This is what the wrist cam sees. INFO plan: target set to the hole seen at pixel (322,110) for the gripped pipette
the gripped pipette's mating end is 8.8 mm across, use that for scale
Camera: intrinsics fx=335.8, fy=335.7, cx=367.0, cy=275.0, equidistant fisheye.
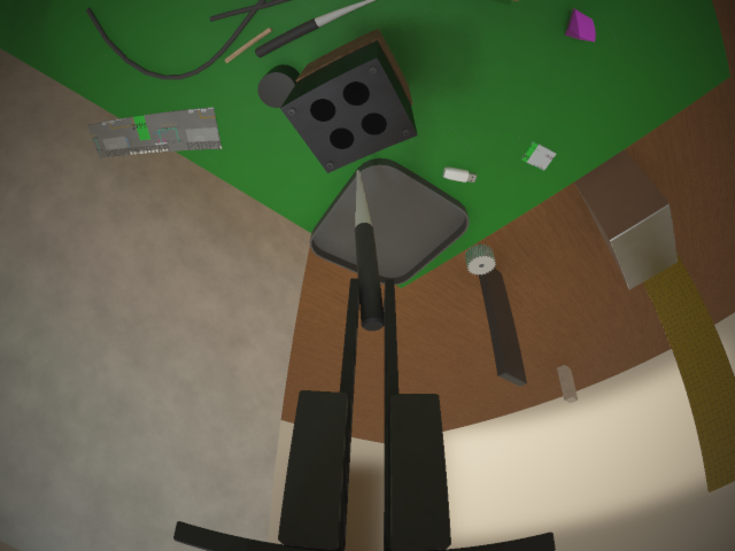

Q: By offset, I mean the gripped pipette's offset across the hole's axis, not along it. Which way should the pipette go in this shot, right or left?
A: It should go left.
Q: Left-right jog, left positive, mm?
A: 29 mm
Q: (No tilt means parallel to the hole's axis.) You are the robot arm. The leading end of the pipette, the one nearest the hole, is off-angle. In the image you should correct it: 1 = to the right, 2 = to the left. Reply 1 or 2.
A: 1
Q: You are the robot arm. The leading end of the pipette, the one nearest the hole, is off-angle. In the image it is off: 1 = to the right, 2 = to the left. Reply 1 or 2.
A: 2
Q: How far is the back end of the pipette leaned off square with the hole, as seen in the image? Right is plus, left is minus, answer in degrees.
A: 5.8°
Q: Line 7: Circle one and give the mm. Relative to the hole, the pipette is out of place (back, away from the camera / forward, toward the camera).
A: Back, away from the camera, 33 mm
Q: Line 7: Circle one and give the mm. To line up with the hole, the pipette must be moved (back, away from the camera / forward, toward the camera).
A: Forward, toward the camera, 33 mm
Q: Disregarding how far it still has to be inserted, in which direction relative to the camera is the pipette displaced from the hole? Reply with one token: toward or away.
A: away
